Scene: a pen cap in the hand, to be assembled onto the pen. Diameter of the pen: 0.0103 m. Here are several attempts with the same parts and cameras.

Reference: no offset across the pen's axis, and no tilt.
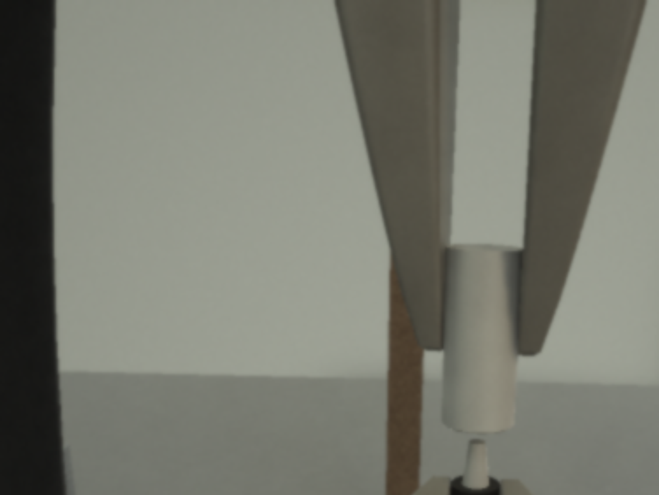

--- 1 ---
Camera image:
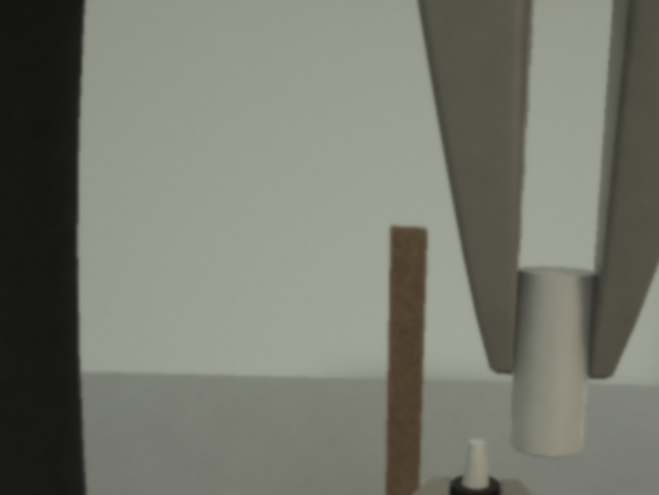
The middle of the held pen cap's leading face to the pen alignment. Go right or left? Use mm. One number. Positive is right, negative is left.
-12.6
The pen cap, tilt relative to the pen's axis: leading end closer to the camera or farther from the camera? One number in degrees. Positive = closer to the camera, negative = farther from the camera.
0.0
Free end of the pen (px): (477, 441)
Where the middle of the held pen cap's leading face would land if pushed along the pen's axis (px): (545, 446)
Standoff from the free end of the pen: 0.3 mm

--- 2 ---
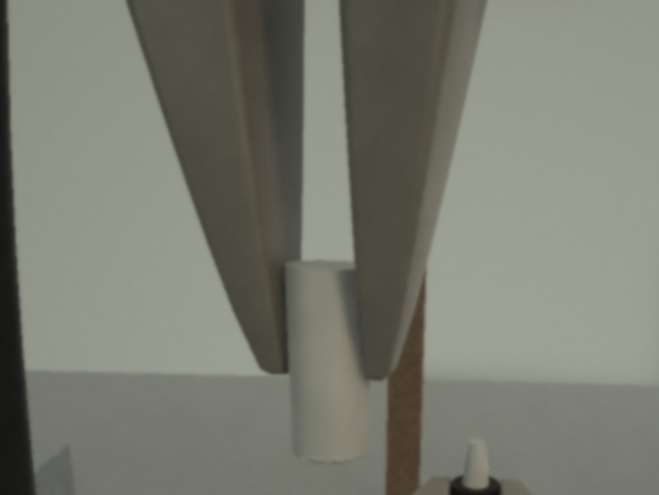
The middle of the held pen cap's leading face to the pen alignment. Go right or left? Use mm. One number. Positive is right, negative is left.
+26.0
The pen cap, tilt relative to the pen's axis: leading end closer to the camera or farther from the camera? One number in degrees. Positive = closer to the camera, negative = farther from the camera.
-0.1
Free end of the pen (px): (477, 441)
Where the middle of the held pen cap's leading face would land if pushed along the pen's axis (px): (331, 454)
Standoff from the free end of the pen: 0.9 mm

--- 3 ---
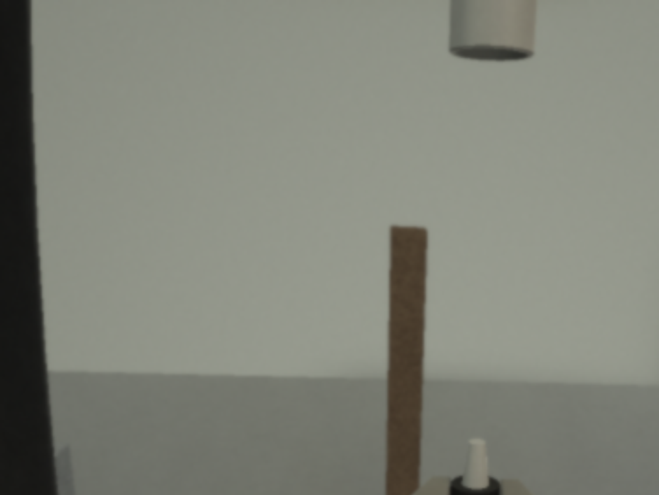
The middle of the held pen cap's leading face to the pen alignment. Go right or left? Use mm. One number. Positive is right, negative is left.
+0.1
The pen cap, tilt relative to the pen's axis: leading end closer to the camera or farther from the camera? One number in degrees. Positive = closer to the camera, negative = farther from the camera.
0.0
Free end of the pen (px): (477, 441)
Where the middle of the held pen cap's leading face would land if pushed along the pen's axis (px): (476, 445)
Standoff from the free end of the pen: 64.6 mm

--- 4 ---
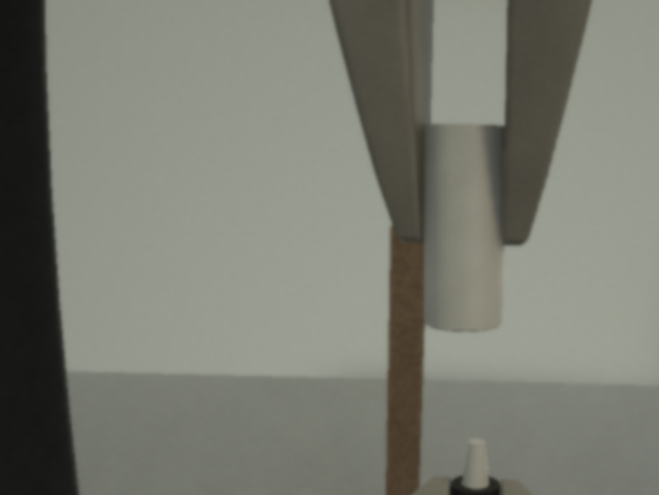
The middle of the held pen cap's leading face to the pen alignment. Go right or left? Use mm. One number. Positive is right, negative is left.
+3.2
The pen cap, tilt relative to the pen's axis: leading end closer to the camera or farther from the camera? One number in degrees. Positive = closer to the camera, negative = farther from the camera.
-1.7
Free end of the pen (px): (477, 441)
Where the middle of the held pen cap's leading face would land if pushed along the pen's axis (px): (459, 447)
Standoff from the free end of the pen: 22.6 mm

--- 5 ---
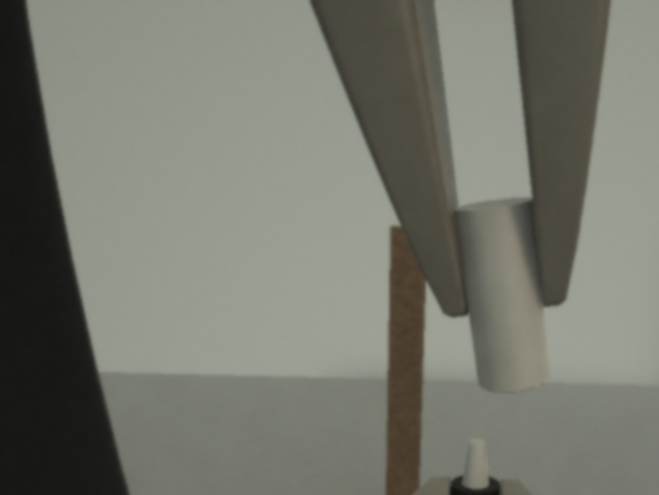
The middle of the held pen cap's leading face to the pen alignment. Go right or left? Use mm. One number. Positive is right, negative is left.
-6.3
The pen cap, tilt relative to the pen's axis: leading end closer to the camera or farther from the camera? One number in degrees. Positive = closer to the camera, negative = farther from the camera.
-4.3
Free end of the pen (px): (477, 441)
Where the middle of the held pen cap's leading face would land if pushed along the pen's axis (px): (511, 438)
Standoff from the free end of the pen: 11.3 mm

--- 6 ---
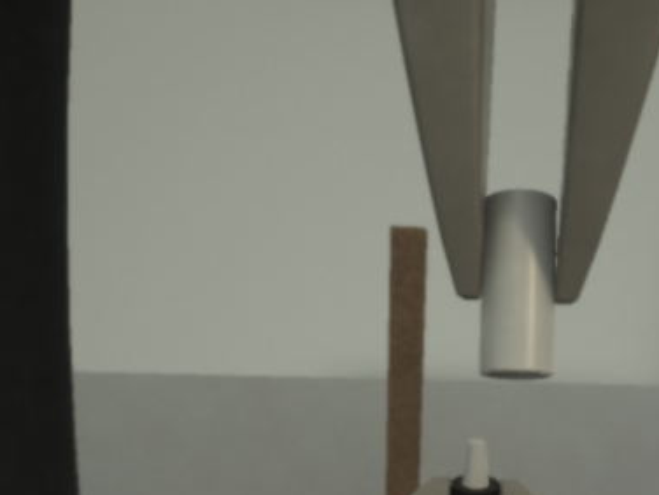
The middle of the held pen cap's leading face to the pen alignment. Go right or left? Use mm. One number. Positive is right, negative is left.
-6.5
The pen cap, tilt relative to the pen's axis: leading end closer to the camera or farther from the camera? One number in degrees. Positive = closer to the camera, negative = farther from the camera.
+21.5
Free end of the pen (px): (477, 441)
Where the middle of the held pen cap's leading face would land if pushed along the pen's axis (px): (512, 444)
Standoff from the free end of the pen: 13.1 mm

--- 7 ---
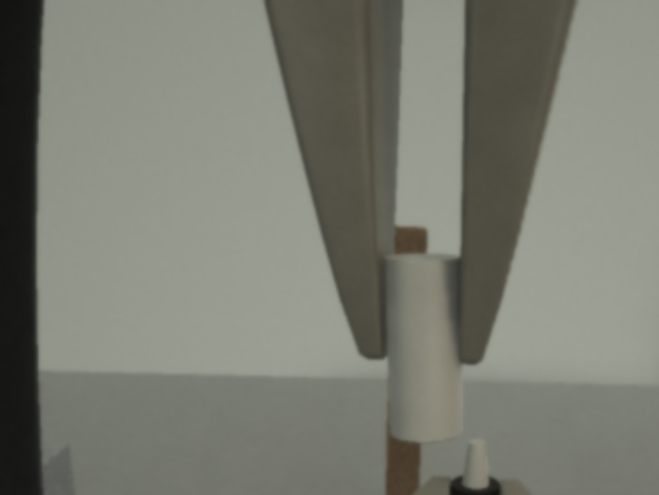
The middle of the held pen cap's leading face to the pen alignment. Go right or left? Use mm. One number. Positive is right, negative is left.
+9.4
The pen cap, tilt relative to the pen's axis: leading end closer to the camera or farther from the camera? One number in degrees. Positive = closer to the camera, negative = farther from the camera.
+0.4
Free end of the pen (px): (477, 441)
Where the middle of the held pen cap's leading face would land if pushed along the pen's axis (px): (426, 440)
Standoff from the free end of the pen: 1.8 mm
